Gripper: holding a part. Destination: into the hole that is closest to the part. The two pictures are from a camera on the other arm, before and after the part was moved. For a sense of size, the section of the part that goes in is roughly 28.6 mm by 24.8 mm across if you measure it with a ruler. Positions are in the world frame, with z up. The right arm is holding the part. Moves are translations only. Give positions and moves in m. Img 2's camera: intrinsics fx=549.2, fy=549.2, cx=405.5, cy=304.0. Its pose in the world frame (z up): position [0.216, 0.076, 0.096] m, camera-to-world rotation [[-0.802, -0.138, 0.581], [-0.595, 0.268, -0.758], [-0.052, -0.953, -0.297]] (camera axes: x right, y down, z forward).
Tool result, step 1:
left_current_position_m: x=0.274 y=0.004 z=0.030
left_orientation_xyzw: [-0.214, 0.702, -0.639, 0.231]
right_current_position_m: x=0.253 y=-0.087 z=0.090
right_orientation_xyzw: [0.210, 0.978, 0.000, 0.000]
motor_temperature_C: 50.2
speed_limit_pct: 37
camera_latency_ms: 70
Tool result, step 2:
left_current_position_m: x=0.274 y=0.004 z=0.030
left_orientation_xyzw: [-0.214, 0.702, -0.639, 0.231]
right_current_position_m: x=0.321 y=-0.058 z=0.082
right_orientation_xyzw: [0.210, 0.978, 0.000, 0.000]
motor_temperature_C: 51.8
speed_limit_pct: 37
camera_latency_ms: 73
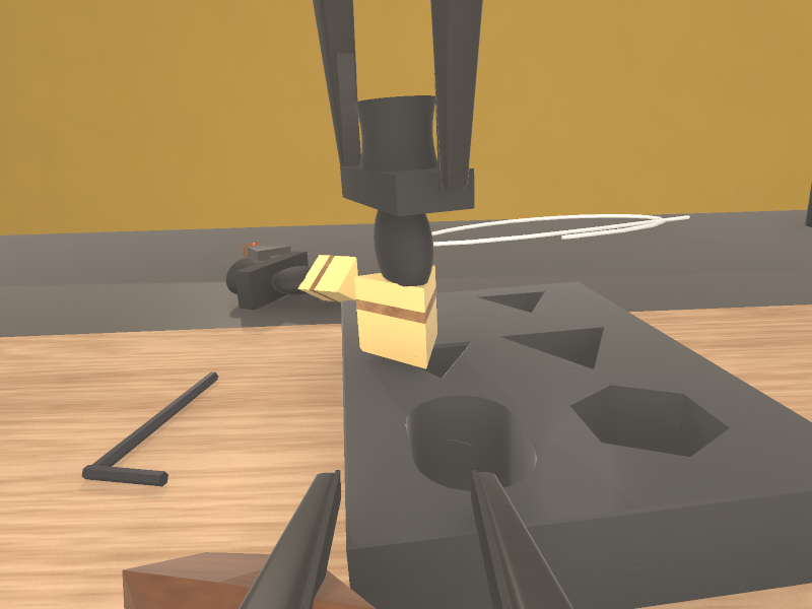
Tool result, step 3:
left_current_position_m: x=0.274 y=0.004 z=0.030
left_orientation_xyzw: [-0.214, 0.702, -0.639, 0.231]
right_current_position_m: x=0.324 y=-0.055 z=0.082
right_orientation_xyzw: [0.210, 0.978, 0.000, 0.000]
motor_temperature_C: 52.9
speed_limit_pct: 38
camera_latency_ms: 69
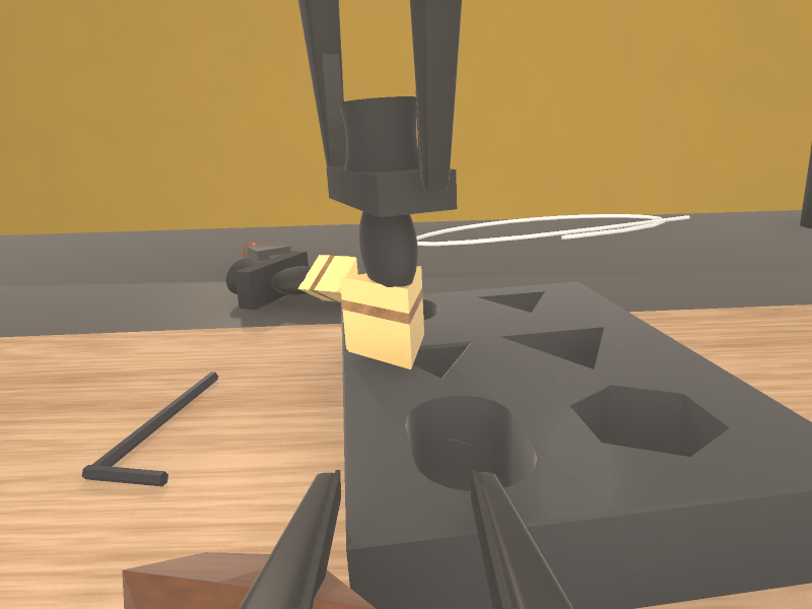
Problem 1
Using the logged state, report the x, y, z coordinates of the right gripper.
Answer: x=0.324 y=-0.055 z=0.082
